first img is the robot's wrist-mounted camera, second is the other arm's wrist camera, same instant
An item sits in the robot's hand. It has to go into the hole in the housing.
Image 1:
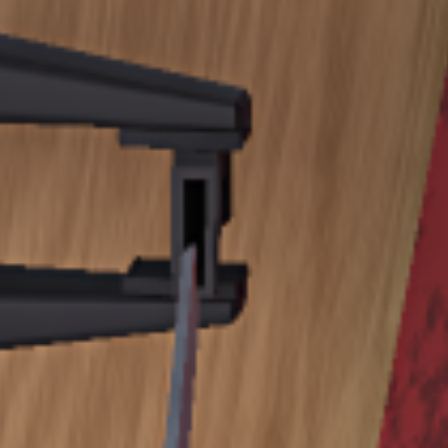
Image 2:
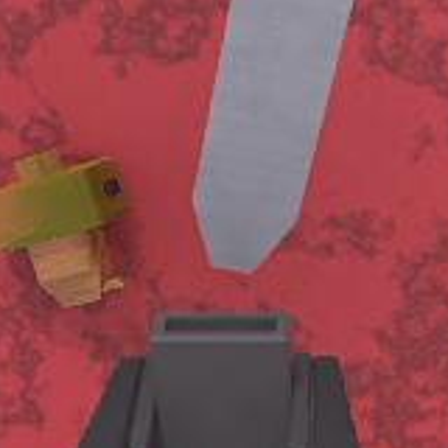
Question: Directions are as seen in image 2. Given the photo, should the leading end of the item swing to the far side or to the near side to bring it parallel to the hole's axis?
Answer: near side
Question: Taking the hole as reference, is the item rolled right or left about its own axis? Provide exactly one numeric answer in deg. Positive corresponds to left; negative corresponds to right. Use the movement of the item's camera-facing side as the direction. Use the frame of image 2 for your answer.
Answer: -2
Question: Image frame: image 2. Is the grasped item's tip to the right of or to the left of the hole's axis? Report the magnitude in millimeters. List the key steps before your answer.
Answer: Leading end at [231, 268], hole at [220, 324]
Gap along the axis ≈ 7.6 mm
Pushed straight in, it lands at [234, 323]
Its miss has a component of 13.9 px right
Scale that way ≈ 8.34 px/mm
Offset = 13.9 / 8.34 = 1.7 mm
So: right, 1.7 mm
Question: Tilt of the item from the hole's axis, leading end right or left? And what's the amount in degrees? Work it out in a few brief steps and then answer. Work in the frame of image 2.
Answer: Leading end at [231, 268]
30 mm back along its center line: [287, 18]
If it were straight, that would be at [215, 8]
The difference has a component of 71.3 px right
At about 9.88 px/mm, that's 71.3 / 9.88 = 7.2 mm
Its tail end leans asin(7.2 / 30) = 14° that way, so its leading end points left
So: left, 14°
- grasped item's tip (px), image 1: [193, 263]
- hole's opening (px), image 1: [194, 234]
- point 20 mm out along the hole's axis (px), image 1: [189, 277]
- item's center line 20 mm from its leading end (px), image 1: [186, 348]
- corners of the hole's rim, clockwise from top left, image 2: [166, 317], [277, 317], [276, 331], [163, 331]
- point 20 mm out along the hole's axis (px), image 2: [210, 170]
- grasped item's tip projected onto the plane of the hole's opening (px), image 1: [195, 247]
